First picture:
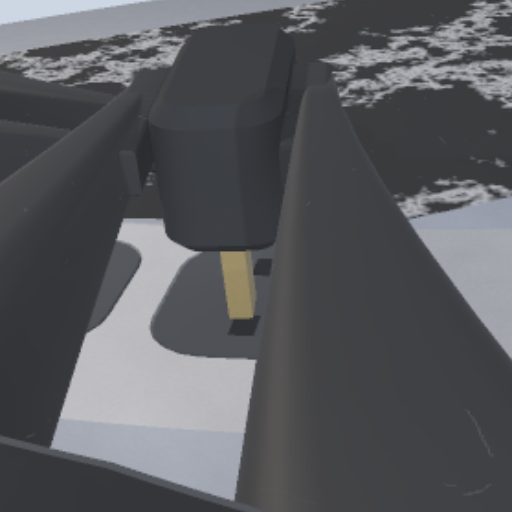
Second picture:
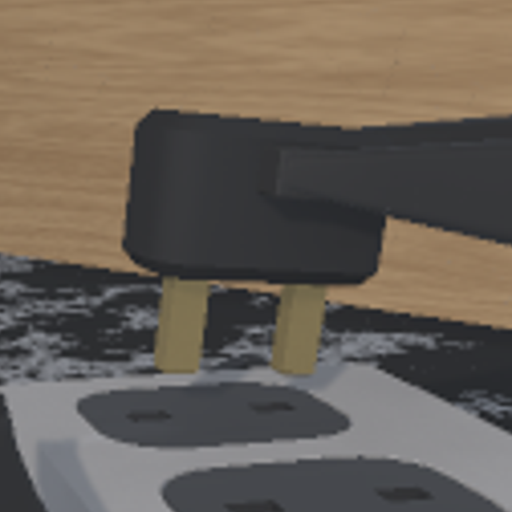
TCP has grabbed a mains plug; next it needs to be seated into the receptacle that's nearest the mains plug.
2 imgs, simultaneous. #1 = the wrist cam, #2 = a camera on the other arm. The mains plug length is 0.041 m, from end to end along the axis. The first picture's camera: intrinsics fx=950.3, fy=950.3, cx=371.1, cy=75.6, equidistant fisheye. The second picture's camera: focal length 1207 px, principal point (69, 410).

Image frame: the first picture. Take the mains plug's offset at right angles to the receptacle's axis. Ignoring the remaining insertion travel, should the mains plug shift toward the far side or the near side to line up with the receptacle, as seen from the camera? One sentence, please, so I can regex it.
It should shift toward the far side.
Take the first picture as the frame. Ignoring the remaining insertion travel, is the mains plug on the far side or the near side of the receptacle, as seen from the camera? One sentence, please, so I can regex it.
It is on the near side.
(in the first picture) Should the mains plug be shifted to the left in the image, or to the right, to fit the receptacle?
It should be shifted to the right.
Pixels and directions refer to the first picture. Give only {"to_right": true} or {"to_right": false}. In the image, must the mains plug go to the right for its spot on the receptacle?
{"to_right": true}
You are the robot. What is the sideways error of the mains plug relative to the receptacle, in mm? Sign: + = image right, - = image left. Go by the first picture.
-0.8 mm
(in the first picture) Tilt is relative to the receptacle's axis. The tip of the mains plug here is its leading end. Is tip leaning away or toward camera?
away
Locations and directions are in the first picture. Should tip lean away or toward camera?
toward
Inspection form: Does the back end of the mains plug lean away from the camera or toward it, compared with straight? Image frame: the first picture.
The back end leans 5° toward the camera.
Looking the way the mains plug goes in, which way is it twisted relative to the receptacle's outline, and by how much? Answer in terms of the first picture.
Counterclockwise, 5°
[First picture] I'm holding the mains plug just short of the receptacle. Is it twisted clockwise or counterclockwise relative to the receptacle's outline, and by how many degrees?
Counterclockwise, 5 degrees.
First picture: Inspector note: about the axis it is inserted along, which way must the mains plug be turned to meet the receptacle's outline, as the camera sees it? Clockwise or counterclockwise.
clockwise
